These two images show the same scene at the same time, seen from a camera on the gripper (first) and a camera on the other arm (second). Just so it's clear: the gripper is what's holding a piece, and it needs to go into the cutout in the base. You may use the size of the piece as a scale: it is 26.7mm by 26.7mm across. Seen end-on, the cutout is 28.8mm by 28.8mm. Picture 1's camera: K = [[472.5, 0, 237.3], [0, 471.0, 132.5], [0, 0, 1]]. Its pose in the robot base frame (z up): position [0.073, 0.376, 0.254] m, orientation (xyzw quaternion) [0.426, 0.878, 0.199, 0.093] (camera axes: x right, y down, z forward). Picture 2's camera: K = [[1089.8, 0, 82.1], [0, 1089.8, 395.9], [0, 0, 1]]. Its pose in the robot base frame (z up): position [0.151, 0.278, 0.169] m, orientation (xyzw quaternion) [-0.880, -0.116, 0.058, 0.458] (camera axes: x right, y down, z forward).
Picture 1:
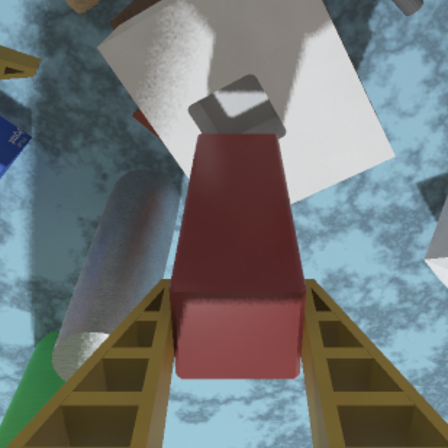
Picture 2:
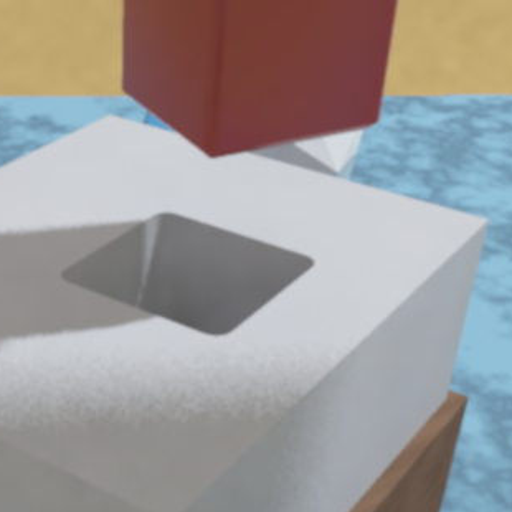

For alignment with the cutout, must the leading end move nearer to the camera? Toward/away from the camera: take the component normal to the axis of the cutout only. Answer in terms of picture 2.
Yes
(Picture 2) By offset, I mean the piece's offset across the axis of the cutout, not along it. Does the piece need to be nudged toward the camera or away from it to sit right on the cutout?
Toward it
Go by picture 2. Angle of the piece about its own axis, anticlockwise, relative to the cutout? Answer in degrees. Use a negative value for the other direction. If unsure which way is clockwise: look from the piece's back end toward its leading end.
-29.1
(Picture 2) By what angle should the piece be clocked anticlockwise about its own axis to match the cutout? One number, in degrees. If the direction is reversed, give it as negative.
29.1
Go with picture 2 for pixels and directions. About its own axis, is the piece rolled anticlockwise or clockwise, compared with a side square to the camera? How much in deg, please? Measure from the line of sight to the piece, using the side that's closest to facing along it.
32.1° anticlockwise
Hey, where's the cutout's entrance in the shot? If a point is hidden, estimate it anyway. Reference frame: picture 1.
(237,121)
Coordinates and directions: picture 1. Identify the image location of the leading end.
(237,167)
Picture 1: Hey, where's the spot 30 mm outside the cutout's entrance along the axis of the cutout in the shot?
(238,159)
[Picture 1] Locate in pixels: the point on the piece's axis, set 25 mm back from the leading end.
(237,209)
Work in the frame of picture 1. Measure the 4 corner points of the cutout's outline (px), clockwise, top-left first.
(185,107), (253,71), (288,134), (223,166)
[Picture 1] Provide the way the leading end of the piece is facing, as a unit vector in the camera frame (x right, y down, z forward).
[0.00, -0.42, 0.91]
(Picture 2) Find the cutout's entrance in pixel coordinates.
(189,268)
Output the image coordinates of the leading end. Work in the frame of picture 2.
(245,111)
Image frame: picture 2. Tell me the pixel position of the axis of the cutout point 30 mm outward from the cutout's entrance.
(202,68)
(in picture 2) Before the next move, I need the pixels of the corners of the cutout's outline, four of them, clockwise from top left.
(53,276), (163,209), (321,260), (221,340)
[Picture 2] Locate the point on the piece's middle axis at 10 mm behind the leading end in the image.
(251,39)
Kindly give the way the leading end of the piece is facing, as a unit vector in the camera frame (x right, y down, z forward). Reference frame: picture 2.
[0.01, 0.81, 0.58]
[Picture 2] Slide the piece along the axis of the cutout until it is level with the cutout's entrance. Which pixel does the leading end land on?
(231,259)
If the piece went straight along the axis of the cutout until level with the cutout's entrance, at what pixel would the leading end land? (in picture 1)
(237,138)
